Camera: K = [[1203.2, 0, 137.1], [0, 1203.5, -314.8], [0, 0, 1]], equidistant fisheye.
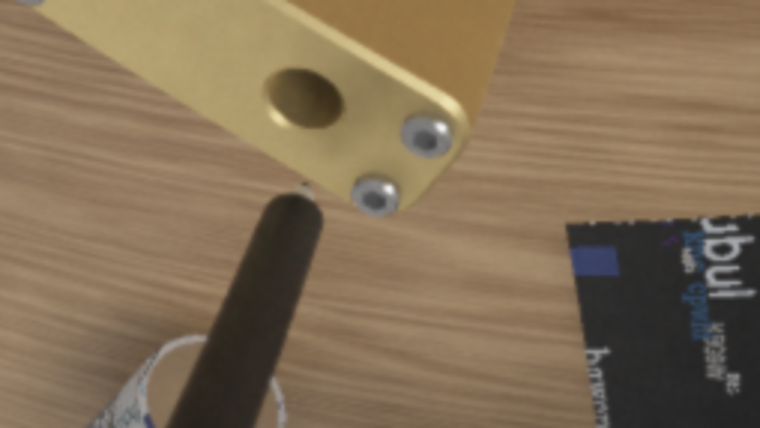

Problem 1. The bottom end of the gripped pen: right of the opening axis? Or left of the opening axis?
Right
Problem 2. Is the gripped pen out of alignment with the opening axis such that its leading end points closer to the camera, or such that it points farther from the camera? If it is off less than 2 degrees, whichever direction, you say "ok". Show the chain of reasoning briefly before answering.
If it were straight, the gripped pen would be seen about 48° from end-on
It's seen about 28° from end-on
Its back end leans 48 - 28 = 20° closer to the camera, so its leading end points farther from the camera
So: Farther
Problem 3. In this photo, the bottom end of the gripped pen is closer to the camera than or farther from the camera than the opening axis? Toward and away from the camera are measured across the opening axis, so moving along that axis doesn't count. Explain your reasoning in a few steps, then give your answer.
Leading end at (305, 184), opening at (303, 102)
Gap along the axis ≈ 2.8 mm
Pushed straight in, it lands at (312, 170)
Its miss has a component of 57.4 px farther from the camera
Scale that way ≈ 5.47 px/mm
Offset = 57.4 / 5.47 = 10.5 mm
So: Farther
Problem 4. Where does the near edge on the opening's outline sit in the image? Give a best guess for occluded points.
(316, 76)
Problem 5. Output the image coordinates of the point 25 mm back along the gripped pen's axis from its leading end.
(268, 284)
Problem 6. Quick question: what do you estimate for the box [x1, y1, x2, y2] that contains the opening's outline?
[266, 71, 341, 132]
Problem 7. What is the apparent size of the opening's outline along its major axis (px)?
79
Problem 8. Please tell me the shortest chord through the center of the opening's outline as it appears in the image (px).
56
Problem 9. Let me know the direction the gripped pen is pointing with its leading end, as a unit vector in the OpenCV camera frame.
[0.29, -0.06, 0.96]
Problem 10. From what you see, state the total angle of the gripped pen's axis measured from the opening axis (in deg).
20
